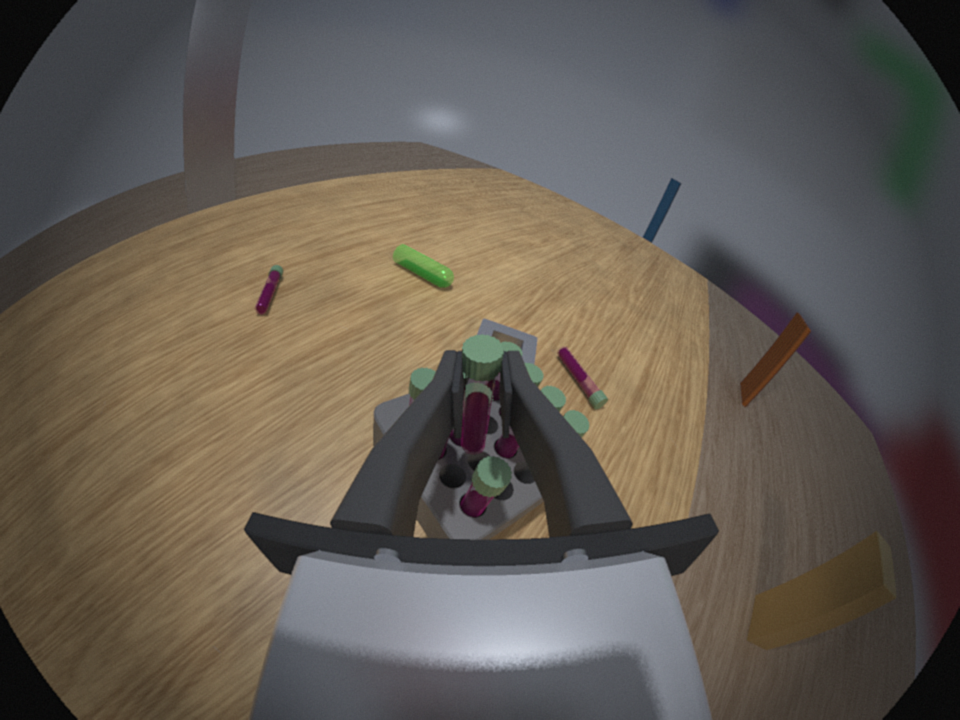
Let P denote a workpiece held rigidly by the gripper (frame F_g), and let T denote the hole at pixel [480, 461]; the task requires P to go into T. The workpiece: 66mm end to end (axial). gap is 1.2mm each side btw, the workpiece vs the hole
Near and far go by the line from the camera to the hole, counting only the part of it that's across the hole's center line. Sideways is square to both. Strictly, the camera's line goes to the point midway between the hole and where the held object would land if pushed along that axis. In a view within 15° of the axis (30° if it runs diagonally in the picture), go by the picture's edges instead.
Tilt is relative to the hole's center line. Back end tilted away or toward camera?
toward
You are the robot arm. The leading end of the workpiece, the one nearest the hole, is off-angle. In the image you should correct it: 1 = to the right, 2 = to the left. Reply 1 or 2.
2
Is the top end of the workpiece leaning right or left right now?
Left
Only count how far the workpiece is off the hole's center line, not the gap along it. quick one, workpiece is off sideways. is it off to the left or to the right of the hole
to the left
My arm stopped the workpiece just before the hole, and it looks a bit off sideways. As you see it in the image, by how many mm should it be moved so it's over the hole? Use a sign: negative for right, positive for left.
-7.1 mm
